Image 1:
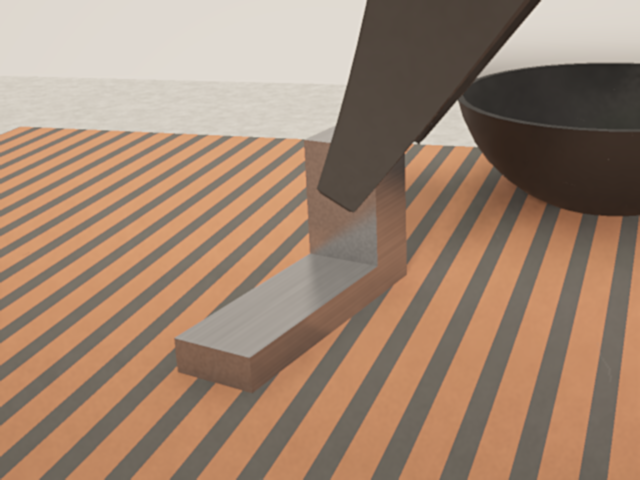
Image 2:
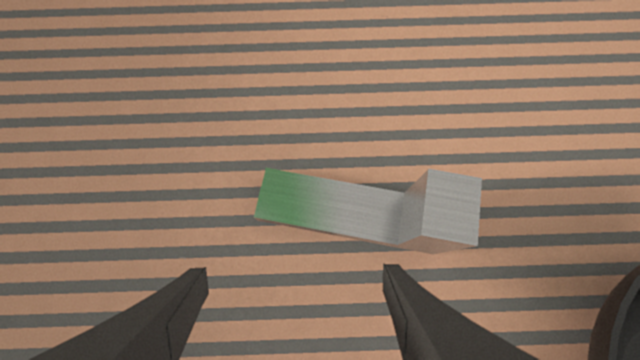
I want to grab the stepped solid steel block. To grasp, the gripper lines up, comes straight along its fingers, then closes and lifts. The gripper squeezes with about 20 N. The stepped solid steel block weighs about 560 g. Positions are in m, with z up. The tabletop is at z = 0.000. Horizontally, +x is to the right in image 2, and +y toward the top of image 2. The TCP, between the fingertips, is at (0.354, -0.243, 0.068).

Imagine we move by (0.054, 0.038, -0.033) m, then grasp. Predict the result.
It's held firmly, and lifts cleanly.

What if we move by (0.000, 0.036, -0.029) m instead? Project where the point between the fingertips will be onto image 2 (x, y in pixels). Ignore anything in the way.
(301, 201)

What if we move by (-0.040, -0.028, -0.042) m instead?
(216, 338)
